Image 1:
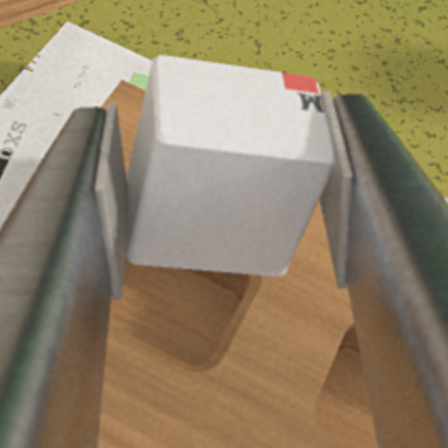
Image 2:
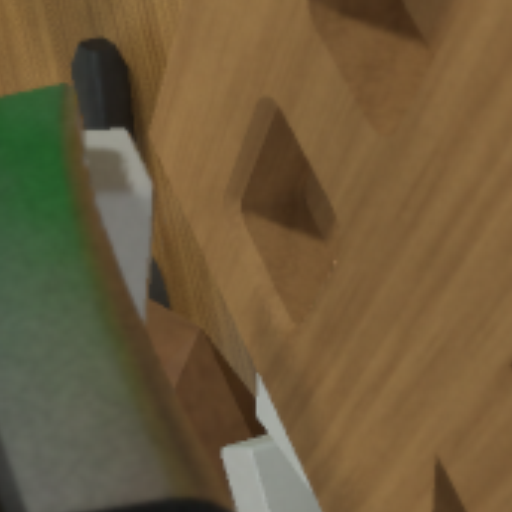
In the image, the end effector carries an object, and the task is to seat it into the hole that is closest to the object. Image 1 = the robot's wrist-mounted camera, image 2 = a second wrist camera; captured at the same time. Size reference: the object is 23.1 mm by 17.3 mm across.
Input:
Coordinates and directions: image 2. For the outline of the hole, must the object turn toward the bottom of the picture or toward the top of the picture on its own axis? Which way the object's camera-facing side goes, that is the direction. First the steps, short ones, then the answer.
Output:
Across its leading end, its midline runs from (131, 311) to (141, 158)
Matched to the hole, that would run from (124, 281) to (150, 188)
So it's rolled about 29° toward the top of the picture
So: down
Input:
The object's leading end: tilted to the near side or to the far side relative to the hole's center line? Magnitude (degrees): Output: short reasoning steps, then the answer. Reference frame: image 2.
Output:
If it were straight, the object would be seen about 72° from end-on
It's seen about 78° from end-on
Its tail end leans 78 - 72 = 6° to the far side, so its leading end points to the near side
So: near side, 6 degrees
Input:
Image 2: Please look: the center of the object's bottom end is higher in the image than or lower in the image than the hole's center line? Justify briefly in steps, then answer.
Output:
Leading end at (136, 237), hole at (277, 222)
Gap along the axis ≈ 20.6 mm
Pushed straight in, it lands at (285, 201)
Its miss has a component of 18.5 px toward the top of the picture
Scale that way ≈ 7.69 px/mm
Offset = 18.5 / 7.69 = 2.4 mm
So: higher
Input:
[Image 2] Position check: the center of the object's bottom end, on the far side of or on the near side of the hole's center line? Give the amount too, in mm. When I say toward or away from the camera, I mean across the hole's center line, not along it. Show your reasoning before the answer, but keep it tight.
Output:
Image 2: leading end at (136, 237), hole at (277, 222)
Image 1: leading end at (203, 227), hole at (161, 279)
Let g be the gap along the axis, d the offset away from image 2's camera, and s the offset downward in image 2
s ≈ -2.4 mm
In image 2 it looks 17.2 mm out along the axis: 0.92 g + 0.4 d = 17.2
In image 1 it looks 4.6 mm across the axis (right is positive): -0.69 d - 0.72 s = 4.6
Solving: g = 20.5 mm, d = -4.2 mm
So: near side, 4.2 mm
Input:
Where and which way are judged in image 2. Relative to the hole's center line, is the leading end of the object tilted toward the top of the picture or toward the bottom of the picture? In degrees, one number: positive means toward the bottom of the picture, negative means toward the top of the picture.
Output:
11
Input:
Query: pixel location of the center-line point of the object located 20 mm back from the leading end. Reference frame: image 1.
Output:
(237, 125)
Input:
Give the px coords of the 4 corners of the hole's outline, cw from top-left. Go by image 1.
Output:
(122, 200), (258, 267), (205, 368), (58, 292)
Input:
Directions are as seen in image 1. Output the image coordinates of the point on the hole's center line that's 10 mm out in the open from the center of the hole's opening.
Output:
(167, 249)
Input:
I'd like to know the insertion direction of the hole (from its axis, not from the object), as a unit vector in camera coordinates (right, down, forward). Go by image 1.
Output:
[-0.16, 0.57, 0.81]
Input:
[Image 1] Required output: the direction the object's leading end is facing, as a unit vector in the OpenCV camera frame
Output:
[-0.24, 0.70, 0.67]
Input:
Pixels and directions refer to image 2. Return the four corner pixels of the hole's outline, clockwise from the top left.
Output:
(268, 99), (338, 233), (285, 336), (225, 212)
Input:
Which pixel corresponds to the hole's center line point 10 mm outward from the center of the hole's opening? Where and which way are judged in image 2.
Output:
(207, 239)
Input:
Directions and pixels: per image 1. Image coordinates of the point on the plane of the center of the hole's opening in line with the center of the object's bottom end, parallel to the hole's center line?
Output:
(187, 291)
